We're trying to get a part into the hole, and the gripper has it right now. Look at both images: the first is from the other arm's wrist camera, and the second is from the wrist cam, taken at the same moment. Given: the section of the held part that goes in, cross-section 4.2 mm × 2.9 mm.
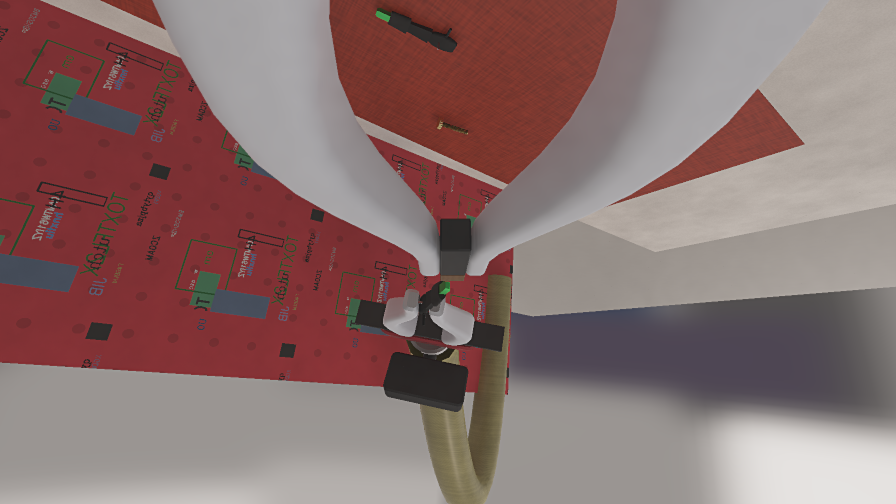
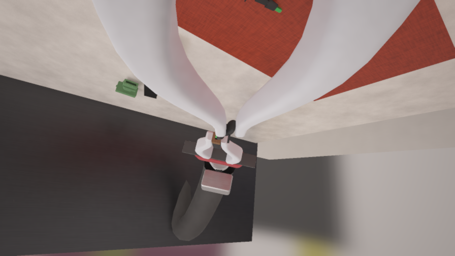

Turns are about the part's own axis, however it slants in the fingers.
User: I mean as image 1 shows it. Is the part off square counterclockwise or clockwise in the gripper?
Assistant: counterclockwise
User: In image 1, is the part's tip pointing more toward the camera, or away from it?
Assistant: toward
